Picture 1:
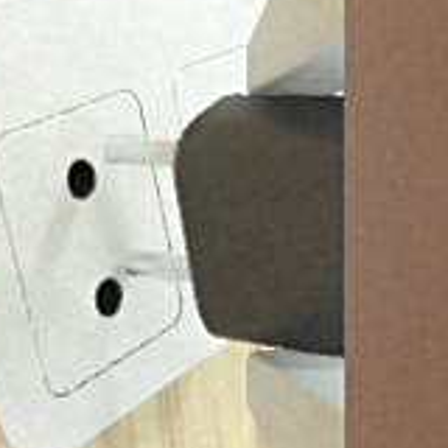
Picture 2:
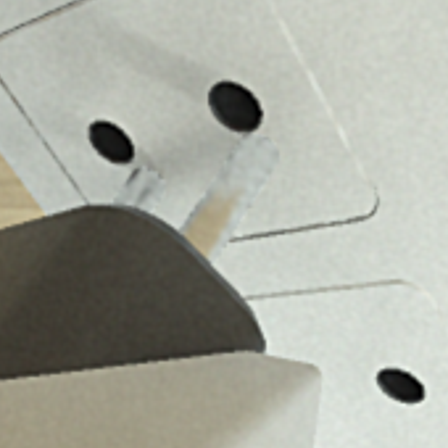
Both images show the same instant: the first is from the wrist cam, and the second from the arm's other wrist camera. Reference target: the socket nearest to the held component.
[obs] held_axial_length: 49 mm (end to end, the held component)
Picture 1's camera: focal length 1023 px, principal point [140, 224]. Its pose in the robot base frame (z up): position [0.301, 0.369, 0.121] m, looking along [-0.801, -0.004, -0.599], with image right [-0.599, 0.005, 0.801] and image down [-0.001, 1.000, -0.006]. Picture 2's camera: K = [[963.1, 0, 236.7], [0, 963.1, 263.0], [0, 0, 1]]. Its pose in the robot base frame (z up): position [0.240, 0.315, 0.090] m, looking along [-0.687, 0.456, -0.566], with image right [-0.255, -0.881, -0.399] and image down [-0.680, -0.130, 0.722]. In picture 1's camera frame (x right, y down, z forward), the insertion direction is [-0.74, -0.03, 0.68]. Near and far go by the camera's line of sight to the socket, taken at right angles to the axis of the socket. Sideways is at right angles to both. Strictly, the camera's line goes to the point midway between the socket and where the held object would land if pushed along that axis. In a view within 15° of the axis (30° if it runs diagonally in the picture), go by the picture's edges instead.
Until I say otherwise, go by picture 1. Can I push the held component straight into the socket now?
No. Tilt the held component's back end 3 degrees up in the image and 9 degrees closer to the camera, pivoting on its tip. Twist it 6 degrees clockwise, as seen from its back end. Move the held component 5 mm down in the image and 2 mm closer to the camera. Then guide it straight in.

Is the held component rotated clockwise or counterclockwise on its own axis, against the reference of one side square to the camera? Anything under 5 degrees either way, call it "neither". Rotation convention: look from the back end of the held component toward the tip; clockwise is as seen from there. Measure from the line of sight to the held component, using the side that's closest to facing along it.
Counterclockwise

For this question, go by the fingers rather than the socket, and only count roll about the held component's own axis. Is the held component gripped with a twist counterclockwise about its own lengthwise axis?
Yes

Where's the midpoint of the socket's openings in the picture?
[95, 239]

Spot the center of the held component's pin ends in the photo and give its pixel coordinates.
[119, 206]

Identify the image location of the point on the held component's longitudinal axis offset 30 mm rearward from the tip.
[302, 224]

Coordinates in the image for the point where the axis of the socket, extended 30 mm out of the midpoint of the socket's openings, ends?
[257, 248]

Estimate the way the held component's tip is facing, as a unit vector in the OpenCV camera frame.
[-0.83, -0.09, 0.55]

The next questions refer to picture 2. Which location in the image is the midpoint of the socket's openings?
[169, 126]

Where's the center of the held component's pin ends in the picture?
[203, 163]

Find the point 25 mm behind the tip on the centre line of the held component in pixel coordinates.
[73, 351]

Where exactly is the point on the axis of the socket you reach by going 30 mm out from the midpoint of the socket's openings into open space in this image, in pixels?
[0, 315]

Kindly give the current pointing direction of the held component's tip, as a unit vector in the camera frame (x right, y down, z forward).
[0.46, -0.75, 0.48]

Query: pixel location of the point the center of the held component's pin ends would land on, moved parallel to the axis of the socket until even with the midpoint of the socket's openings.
[214, 150]

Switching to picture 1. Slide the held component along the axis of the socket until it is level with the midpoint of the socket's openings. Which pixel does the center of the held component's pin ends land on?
[108, 206]

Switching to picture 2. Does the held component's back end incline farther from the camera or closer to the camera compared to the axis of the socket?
Farther

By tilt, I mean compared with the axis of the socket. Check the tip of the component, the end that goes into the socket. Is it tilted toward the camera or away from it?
Toward the camera
